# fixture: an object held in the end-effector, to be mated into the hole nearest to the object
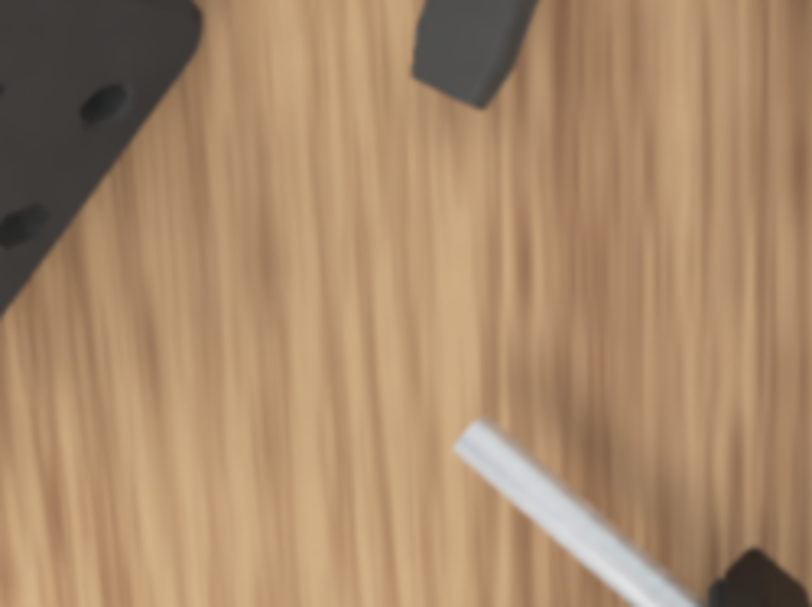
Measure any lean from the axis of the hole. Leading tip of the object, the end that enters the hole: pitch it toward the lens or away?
Toward the lens

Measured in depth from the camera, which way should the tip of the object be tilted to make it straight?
Toward the camera

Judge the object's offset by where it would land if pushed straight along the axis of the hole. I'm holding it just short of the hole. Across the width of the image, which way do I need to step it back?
To the left.

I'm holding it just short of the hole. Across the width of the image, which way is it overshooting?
To the right.

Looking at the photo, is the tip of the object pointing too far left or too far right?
It's pointing too far left.
